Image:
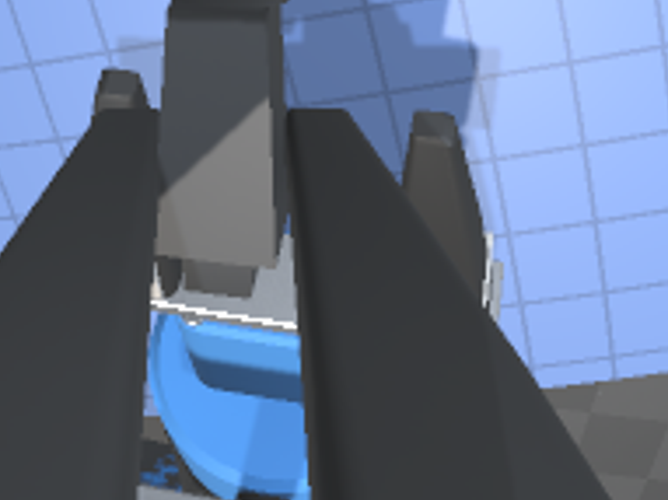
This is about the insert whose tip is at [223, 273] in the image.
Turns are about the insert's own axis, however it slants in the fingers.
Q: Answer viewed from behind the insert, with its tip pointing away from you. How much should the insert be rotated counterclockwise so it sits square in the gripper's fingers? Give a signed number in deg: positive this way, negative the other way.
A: +11
